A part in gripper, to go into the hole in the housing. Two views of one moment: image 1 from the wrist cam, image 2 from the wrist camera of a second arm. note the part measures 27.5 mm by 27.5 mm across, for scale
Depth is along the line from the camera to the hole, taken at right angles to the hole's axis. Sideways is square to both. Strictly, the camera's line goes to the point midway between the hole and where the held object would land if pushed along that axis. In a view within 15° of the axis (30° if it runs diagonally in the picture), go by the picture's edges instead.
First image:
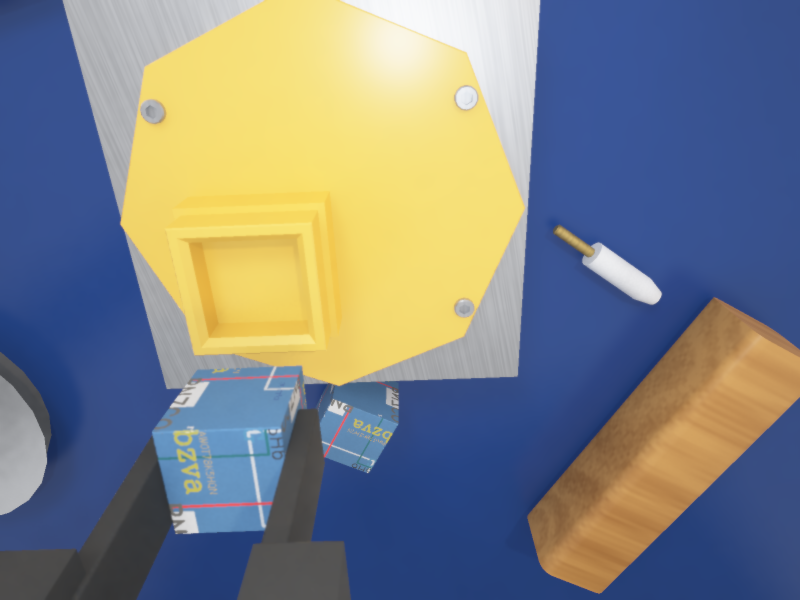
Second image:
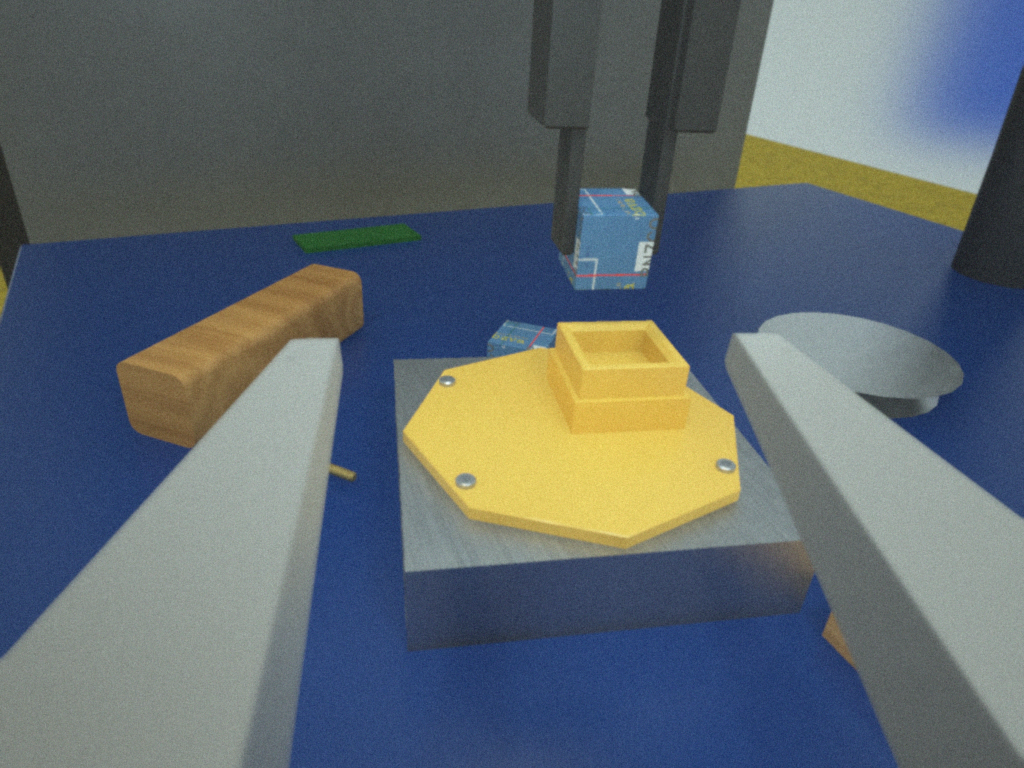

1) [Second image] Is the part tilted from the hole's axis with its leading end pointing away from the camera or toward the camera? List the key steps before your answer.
If it were straight, the part would be seen about 70° from end-on
It's seen about 65° from end-on
Its rear end leans 70 - 65 = 5° toward the camera, so its leading end points away from the camera
Answer: away

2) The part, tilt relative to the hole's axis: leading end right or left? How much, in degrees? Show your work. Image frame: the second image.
Leading end at (600, 273)
20 mm back along its center line: (607, 224)
If it were straight, that would be at (606, 222)
The difference has a component of 1.1 px right
At about 2.69 px/mm, that's 1.1 / 2.69 = 0.4 mm
Its rear end leans asin(0.4 / 20) = 1° that way, so its leading end points left
Answer: left, 1°

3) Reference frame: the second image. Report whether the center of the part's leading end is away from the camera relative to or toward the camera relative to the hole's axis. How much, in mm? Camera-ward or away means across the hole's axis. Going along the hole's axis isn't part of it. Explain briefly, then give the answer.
The second image: leading end at (600, 273), hole at (620, 342)
The first image: leading end at (256, 412), hole at (249, 293)
Let g be the gap along the axis, d the offset away from the second image's camera, and s the offset to the right in the second image
s ≈ -10.9 mm
In the second image it looks 25.6 mm out along the axis: 0.91 g + 0.42 d + 0.01 s = 25.6
In the first image it looks 27.0 mm out along the axis: 0.48 g + 0.84 d + 0.24 s = 27.0
Solving: g = 16.3 mm, d = 26.0 mm
Answer: away, 26.0 mm
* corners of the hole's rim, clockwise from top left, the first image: (185, 245), (295, 241), (308, 337), (206, 341)
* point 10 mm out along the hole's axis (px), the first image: (239, 309)
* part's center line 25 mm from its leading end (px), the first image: (230, 471)
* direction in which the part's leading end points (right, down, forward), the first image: [-0.01, -0.35, 0.94]
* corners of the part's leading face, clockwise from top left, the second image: (558, 259), (624, 258), (645, 288), (574, 290)
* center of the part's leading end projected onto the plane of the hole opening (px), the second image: (595, 312)
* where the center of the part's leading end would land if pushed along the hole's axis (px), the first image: (269, 378)

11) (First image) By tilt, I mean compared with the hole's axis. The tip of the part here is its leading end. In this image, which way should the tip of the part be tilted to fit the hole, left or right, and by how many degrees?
Left, 2 degrees

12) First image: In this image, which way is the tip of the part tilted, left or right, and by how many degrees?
Right, 2 degrees
